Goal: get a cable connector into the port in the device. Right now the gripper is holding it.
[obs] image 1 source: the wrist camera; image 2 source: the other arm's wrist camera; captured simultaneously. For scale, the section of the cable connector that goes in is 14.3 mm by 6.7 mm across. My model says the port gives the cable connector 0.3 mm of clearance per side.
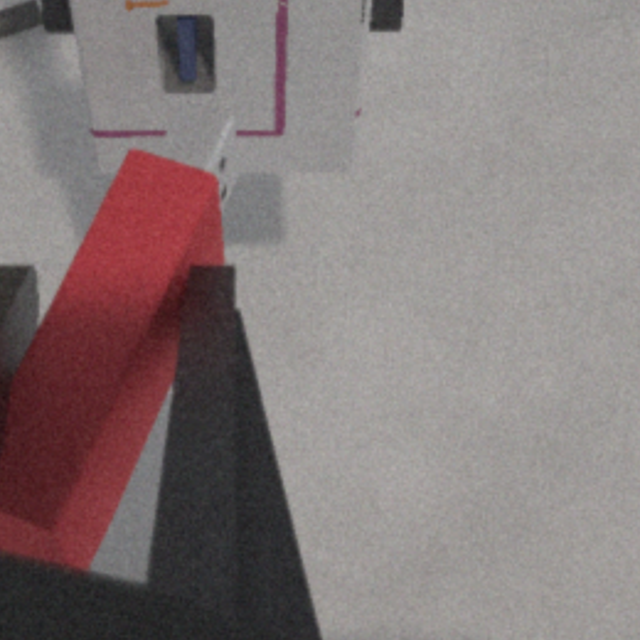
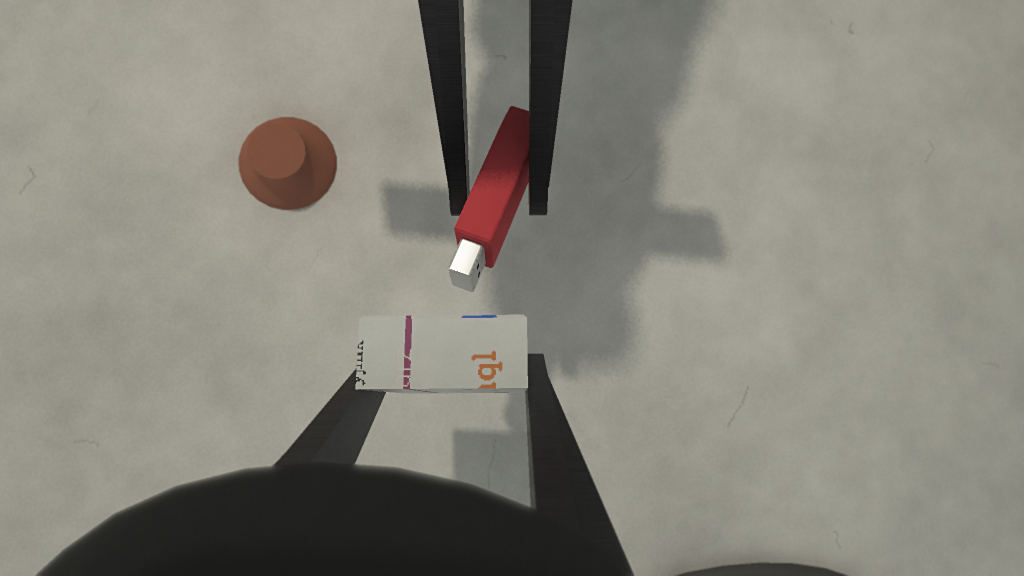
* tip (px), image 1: x=211, y=139
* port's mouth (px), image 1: x=186, y=55
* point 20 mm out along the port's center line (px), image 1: x=181, y=181
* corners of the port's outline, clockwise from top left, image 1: x=154, y=14, x=213, y=14, x=216, y=93, x=161, y=93
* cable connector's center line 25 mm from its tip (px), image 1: x=127, y=317
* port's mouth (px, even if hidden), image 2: x=472, y=330
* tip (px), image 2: x=460, y=281
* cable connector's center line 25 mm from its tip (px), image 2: x=493, y=204
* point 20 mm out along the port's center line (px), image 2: x=473, y=259
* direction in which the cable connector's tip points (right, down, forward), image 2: [-0.35, 0.89, -0.29]
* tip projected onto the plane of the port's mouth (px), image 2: x=460, y=330
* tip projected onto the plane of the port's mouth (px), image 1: x=213, y=55

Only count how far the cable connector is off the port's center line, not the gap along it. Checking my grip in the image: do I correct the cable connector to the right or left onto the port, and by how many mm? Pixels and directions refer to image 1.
Left, 3.4 mm

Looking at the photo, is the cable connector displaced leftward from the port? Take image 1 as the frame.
No

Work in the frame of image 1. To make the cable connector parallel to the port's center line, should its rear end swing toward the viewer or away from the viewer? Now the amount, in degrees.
7° toward

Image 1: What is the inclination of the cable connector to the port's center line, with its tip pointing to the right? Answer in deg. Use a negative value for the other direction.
+21

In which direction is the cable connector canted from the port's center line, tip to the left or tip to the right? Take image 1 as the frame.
right
